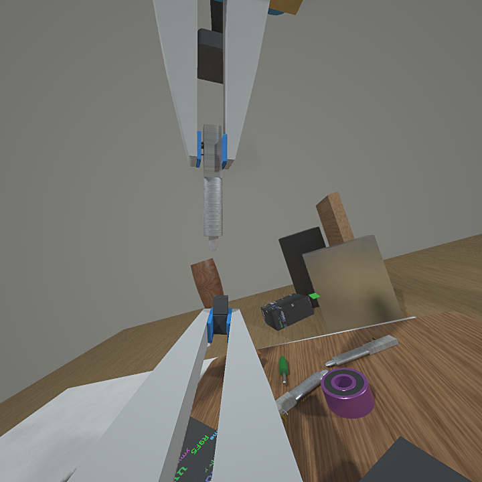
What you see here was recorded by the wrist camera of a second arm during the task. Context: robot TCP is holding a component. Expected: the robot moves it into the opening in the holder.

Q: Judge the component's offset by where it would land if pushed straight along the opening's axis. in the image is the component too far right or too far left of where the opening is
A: too far left

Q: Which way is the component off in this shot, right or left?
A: It's off to the left.

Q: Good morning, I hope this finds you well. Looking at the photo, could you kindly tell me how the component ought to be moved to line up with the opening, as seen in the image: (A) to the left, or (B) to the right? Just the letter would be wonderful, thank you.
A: B
